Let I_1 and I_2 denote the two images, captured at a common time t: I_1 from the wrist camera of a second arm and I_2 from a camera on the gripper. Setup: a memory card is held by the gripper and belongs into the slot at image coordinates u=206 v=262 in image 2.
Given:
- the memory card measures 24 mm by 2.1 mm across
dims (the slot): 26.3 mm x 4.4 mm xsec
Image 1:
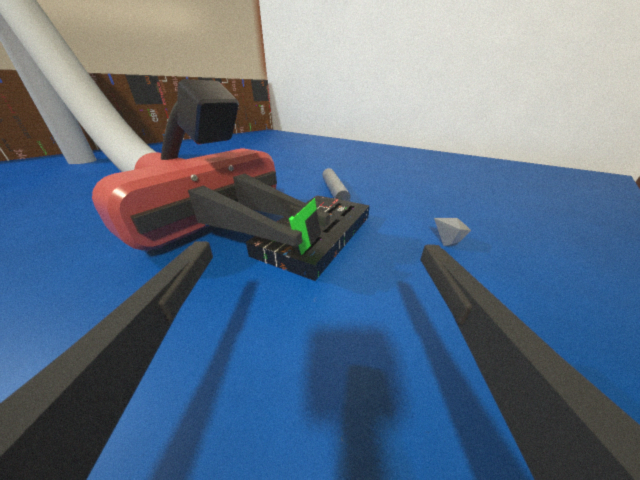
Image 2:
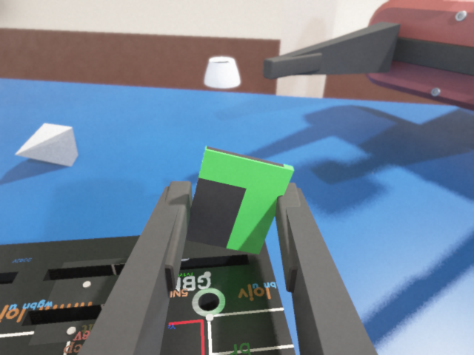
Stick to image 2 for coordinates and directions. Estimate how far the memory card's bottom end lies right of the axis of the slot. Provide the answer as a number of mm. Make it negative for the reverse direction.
4.8
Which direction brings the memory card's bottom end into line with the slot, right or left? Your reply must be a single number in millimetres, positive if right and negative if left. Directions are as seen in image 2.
-4.8
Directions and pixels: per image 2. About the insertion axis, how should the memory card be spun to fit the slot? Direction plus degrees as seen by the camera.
CCW 7°
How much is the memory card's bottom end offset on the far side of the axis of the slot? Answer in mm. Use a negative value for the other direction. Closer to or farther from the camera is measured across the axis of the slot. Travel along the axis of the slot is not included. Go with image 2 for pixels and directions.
2.6
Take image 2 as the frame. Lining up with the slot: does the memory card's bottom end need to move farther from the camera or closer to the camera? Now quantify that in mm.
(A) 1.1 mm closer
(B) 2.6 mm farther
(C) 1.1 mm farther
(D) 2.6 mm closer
D
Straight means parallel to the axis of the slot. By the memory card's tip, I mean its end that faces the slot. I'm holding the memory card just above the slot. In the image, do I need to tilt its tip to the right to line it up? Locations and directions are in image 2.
Yes
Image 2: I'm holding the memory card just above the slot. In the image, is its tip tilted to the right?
No
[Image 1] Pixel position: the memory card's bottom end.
x=310, y=243
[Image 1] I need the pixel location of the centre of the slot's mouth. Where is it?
x=311, y=245
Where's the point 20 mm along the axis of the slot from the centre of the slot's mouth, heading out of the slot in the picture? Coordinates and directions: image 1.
x=310, y=221
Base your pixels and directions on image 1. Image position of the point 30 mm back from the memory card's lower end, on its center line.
x=302, y=210
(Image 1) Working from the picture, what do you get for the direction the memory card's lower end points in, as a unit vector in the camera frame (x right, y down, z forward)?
[0.13, 0.71, 0.69]
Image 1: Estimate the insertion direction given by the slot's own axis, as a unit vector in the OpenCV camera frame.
[0.01, 0.85, 0.53]
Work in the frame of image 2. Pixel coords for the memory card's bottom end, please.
x=221, y=245
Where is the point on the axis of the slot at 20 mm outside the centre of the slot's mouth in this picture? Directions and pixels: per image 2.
x=204, y=212
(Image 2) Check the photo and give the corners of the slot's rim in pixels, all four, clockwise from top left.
x=164, y=260, x=247, y=254, x=249, y=264, x=163, y=271
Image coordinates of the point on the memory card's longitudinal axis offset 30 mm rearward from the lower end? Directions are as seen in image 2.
x=248, y=164
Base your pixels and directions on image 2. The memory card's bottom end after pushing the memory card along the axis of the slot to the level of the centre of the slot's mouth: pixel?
x=221, y=255
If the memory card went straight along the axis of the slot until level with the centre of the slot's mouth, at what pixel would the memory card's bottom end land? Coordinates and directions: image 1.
x=310, y=249
